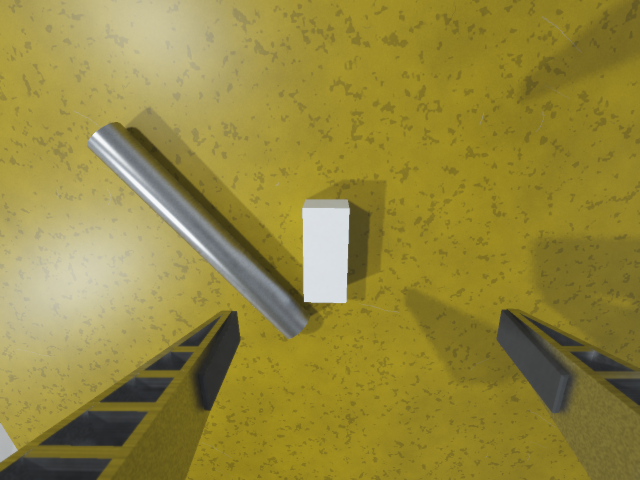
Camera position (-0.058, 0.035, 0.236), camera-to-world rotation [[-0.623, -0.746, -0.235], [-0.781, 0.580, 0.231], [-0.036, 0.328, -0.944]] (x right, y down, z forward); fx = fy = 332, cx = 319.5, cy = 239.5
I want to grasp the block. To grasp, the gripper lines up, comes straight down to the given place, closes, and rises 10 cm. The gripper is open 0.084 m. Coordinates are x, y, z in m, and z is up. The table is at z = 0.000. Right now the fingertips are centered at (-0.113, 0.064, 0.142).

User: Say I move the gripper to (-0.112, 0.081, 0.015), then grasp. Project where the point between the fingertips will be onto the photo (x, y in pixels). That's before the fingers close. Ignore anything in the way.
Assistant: (327, 232)

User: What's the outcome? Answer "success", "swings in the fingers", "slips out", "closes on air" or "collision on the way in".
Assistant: success

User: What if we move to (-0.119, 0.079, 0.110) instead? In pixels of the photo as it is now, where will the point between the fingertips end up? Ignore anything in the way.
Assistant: (338, 308)

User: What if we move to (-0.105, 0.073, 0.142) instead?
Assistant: (328, 323)

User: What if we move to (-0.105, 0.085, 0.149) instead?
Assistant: (299, 353)

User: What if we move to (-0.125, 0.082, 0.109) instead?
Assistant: (341, 322)

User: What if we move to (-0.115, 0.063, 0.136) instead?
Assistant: (369, 315)

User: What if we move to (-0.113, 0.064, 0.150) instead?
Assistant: (369, 339)

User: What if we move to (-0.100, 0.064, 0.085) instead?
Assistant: (338, 237)

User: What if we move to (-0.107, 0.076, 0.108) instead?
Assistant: (326, 283)
